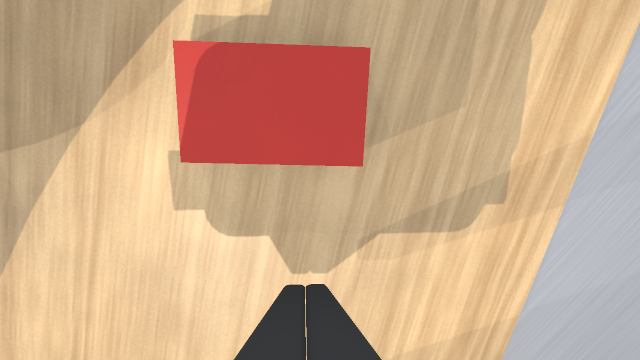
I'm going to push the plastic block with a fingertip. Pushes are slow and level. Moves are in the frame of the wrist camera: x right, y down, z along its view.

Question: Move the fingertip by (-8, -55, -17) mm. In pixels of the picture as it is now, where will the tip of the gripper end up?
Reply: (278, 126)

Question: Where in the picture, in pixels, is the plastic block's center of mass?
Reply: (274, 103)

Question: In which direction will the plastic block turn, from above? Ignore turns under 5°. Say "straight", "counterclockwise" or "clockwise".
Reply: straight

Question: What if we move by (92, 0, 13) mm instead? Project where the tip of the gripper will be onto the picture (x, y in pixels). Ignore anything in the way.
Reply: (552, 284)

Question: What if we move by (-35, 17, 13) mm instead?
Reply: (213, 329)

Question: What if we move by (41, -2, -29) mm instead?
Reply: (450, 317)
